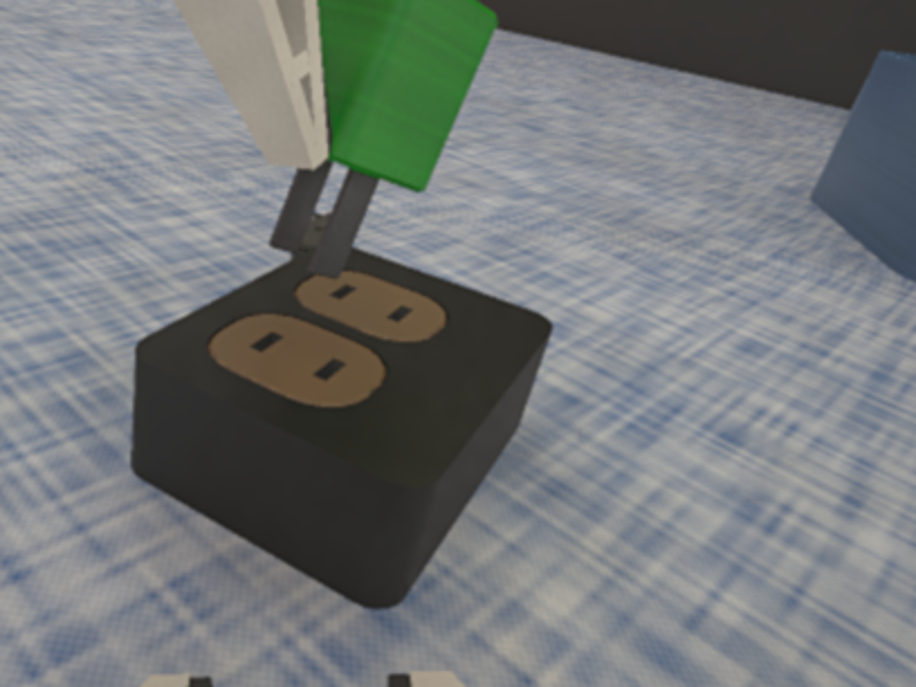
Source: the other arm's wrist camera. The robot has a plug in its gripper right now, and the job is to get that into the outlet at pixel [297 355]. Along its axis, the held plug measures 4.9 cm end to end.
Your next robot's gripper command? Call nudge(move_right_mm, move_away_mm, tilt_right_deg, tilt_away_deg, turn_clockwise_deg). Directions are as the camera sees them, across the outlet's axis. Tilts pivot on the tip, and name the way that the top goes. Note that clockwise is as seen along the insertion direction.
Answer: nudge(1.8, -14.2, -13, -14, -25)
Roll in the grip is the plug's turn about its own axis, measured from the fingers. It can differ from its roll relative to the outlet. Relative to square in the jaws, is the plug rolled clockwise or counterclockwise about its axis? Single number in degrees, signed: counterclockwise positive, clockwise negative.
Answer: -28
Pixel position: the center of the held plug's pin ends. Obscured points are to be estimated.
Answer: [302, 262]
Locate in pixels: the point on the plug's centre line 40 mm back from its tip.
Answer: [390, 40]
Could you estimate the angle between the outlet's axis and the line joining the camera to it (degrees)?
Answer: 60 degrees
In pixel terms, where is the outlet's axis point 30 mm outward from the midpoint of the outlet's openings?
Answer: [325, 185]
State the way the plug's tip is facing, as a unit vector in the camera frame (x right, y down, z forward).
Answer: [-0.36, 0.90, 0.26]
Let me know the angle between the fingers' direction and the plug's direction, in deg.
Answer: 38 degrees
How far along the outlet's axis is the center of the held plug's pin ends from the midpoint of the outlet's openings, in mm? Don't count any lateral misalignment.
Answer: 10.8 mm
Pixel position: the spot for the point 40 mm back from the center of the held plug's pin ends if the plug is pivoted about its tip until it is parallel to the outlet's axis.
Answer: [338, 26]
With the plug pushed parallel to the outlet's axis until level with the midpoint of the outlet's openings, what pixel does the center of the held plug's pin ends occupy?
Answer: [293, 315]
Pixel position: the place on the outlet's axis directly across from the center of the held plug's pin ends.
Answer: [306, 298]
